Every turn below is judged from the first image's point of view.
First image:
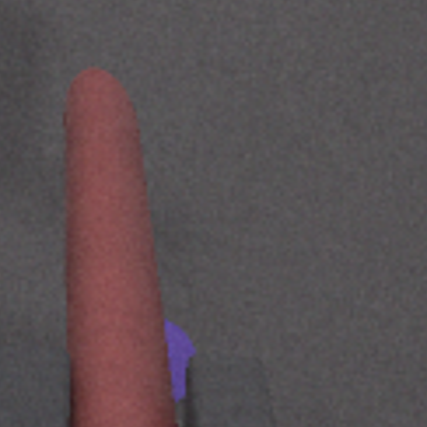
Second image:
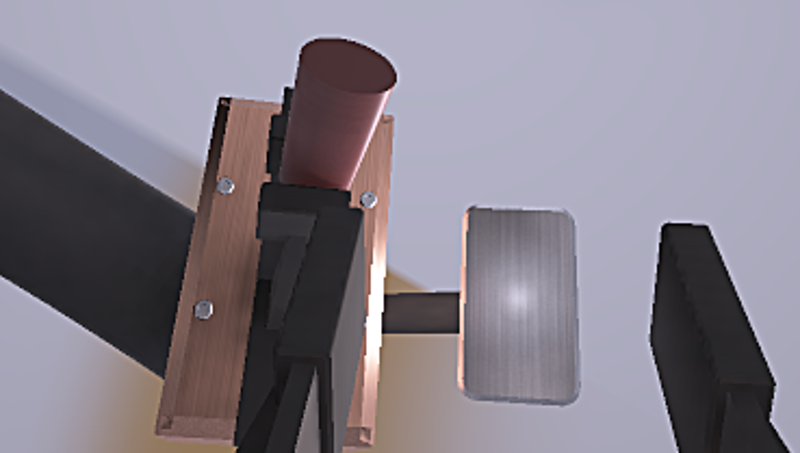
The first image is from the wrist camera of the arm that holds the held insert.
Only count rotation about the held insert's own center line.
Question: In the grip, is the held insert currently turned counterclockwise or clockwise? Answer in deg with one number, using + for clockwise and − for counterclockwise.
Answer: -12
